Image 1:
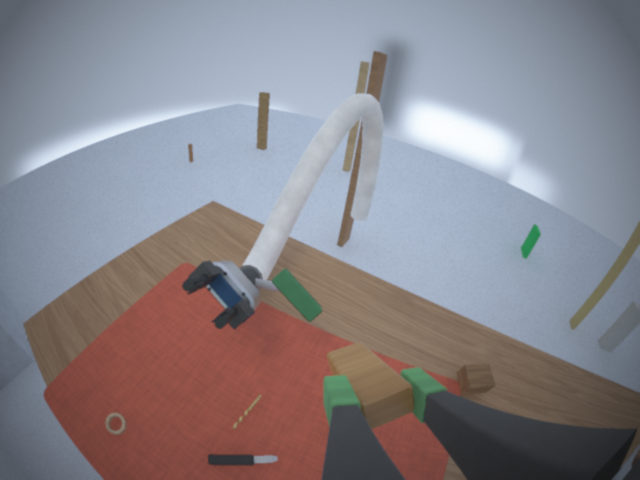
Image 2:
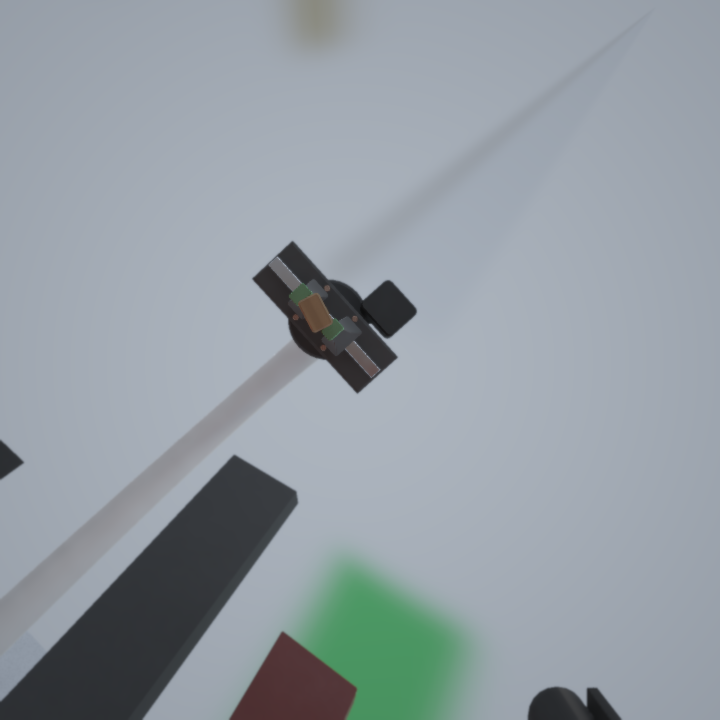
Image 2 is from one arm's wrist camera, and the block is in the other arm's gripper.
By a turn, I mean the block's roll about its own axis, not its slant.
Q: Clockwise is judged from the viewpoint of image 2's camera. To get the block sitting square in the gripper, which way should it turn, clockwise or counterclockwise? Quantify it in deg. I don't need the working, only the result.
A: 15° counterclockwise
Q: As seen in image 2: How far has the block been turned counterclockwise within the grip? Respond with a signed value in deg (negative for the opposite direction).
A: -15
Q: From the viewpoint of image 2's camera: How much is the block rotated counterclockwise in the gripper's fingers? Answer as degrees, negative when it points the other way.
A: -15
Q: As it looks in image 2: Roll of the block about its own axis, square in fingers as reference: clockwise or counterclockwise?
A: Clockwise
